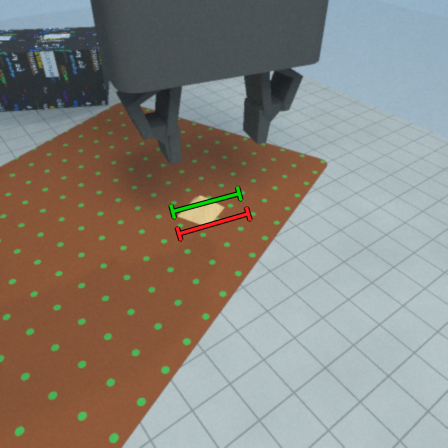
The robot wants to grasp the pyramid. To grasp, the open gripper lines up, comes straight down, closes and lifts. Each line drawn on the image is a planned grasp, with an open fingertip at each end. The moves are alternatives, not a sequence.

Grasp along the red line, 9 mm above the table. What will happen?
The fingers miss it, and close on air.

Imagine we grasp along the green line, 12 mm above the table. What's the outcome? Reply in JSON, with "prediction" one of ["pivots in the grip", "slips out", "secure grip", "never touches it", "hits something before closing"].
{"prediction": "slips out"}

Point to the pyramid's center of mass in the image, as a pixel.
[201, 207]
